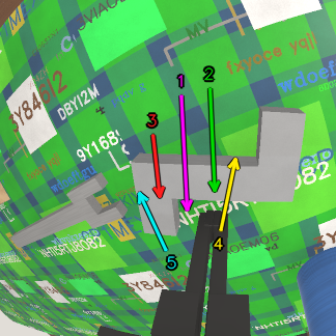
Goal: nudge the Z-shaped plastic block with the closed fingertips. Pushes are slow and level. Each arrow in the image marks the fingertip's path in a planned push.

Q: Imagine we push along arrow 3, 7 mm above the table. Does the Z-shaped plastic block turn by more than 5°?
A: Yes
